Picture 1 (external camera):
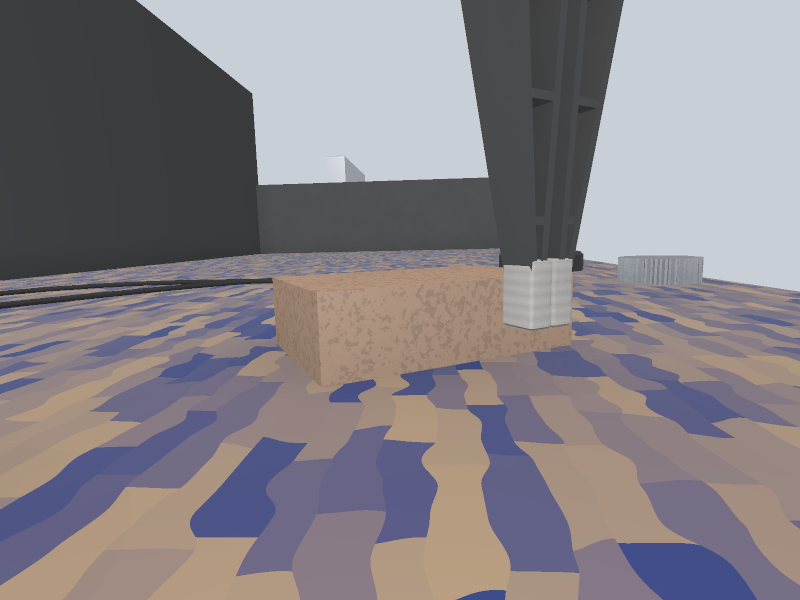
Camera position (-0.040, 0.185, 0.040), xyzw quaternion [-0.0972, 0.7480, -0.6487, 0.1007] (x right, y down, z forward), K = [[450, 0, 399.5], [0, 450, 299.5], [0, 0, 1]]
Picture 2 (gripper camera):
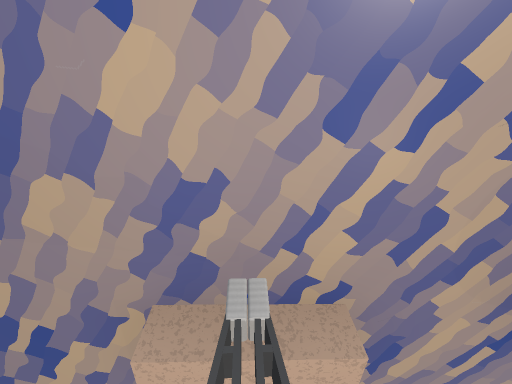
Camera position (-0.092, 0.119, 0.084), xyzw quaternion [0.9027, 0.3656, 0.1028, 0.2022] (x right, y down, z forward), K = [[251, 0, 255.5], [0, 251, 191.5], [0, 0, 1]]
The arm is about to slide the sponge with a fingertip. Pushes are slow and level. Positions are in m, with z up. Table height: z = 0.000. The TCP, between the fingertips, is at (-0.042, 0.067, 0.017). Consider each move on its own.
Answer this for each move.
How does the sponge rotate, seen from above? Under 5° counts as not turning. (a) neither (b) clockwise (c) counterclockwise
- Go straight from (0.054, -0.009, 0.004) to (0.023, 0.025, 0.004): c
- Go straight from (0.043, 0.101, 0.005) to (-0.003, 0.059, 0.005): c
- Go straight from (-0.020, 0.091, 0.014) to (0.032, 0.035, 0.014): b
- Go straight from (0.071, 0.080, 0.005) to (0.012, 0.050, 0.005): c
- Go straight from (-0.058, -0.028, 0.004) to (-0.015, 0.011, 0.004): a
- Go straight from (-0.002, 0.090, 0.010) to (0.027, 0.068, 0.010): b
